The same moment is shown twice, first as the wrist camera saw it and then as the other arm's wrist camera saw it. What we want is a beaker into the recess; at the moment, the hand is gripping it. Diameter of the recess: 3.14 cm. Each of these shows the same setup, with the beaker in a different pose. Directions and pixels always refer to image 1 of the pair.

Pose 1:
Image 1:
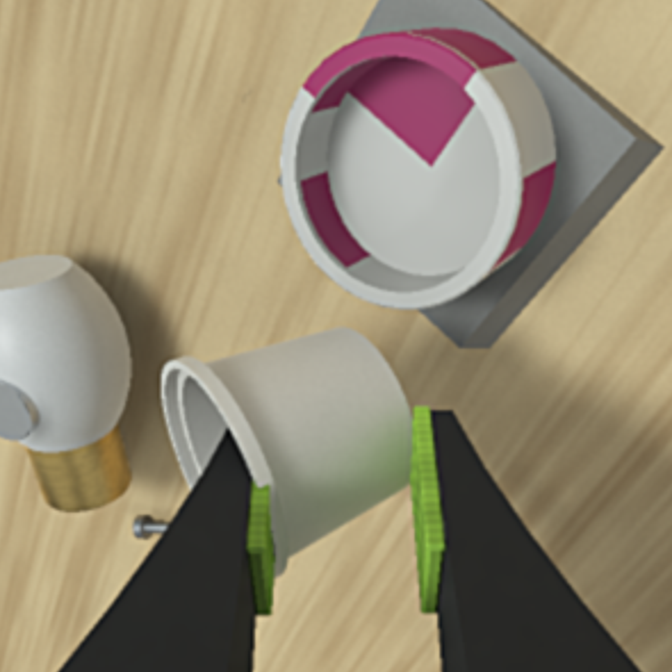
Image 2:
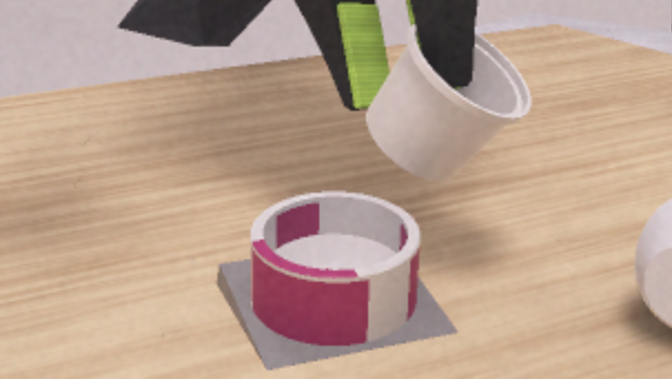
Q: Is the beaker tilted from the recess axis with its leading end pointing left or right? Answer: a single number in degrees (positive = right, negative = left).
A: 30.3
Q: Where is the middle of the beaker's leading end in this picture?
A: (365, 410)

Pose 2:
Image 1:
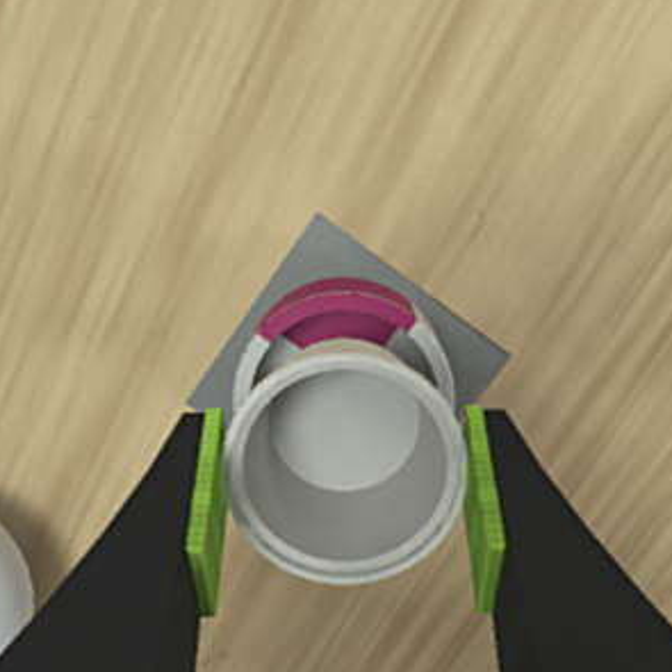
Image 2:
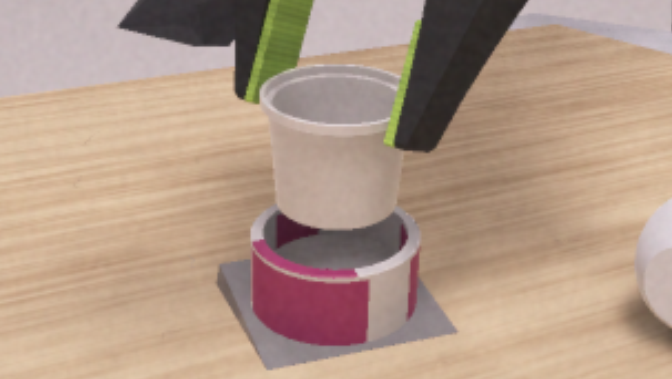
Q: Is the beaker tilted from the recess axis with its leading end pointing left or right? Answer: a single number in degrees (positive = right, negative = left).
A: 0.0
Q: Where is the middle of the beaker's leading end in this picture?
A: (344, 419)
